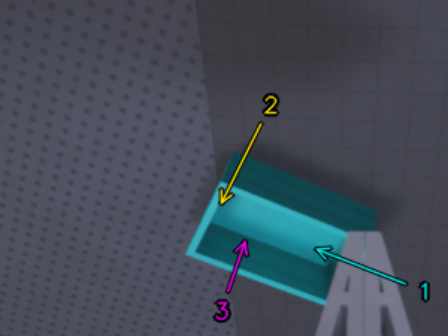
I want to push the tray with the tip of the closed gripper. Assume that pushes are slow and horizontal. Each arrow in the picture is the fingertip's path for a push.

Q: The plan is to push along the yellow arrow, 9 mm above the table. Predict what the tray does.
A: It slides, and turns counterclockwise by about 35° (seen from above).
